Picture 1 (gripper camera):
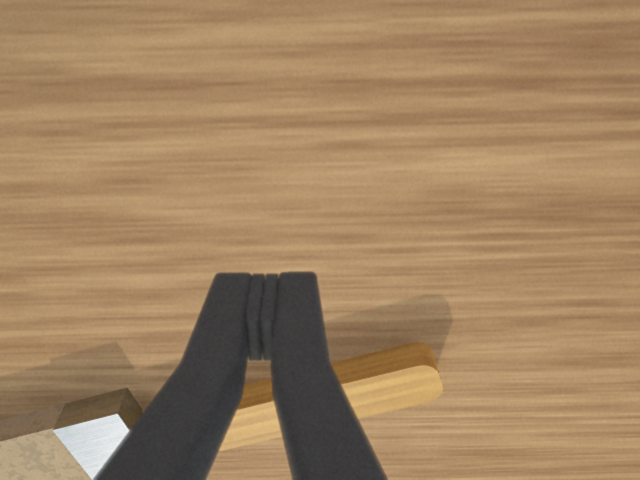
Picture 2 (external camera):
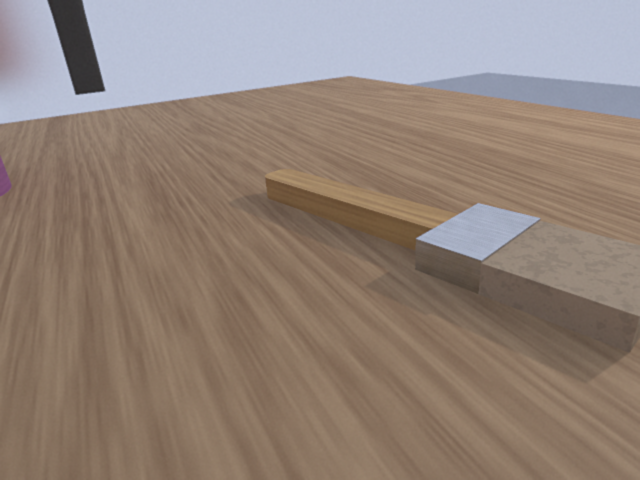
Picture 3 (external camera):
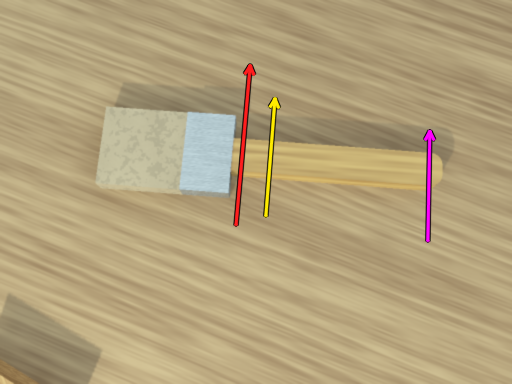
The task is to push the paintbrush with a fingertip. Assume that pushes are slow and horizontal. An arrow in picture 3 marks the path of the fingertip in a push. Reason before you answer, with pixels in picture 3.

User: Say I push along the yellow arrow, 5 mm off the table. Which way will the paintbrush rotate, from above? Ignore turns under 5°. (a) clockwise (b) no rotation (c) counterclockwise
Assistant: Center of mass: (237, 157)
Path: (265, 215) to (275, 98)
Looking along the push, its line passes 18 mm right of the center of mass.
Pushing on the right turns it counterclockwise.
Answer: c
